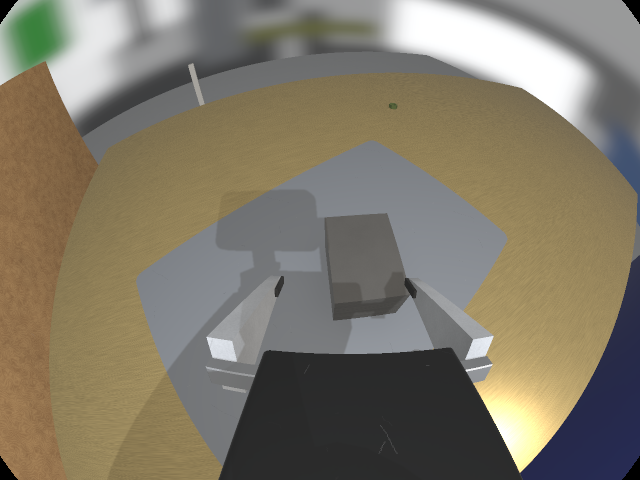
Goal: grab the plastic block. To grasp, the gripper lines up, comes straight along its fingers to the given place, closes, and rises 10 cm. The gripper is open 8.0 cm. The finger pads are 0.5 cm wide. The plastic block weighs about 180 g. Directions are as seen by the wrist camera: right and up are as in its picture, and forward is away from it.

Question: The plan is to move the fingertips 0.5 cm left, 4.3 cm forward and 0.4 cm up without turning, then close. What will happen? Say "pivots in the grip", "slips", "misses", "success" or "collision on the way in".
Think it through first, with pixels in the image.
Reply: Open fingertips: (285, 266) and (381, 267)
Their height above the table: 3.1 cm
Way in: a finger hits the plastic block at (387, 282).
Answer: collision on the way in

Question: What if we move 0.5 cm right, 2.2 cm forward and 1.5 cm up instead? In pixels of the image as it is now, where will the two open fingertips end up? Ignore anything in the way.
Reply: (295, 254) and (401, 256)

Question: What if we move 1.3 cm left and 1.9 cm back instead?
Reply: (257, 284) and (394, 287)

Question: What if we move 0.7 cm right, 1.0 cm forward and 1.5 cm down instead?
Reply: (296, 298) and (408, 299)

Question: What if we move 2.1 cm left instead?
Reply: (253, 278) and (374, 282)

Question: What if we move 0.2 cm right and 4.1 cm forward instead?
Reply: (294, 271) and (390, 272)

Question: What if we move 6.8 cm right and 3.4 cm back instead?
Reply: (402, 288) and (513, 282)

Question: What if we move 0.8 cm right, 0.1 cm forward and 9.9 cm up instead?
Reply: (298, 135) and (410, 139)

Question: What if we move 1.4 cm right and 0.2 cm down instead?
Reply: (304, 282) and (422, 283)
